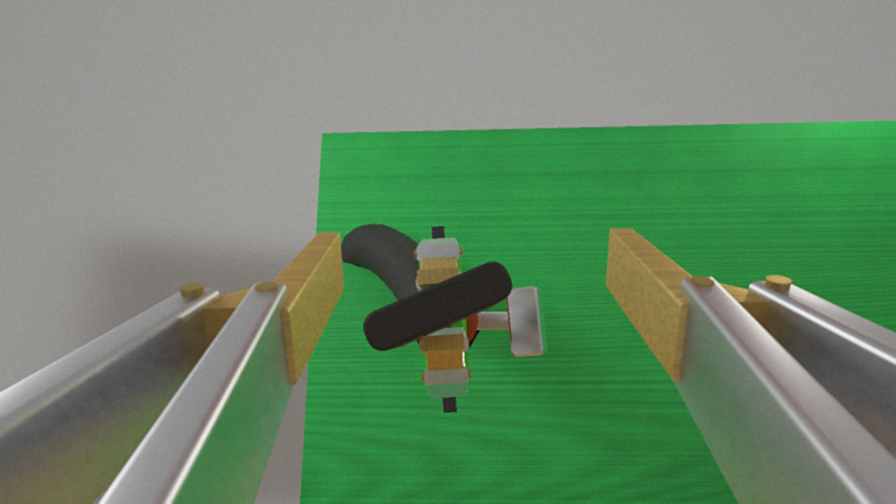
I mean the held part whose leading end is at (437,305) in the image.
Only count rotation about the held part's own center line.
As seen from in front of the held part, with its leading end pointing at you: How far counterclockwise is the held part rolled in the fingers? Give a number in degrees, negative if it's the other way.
19
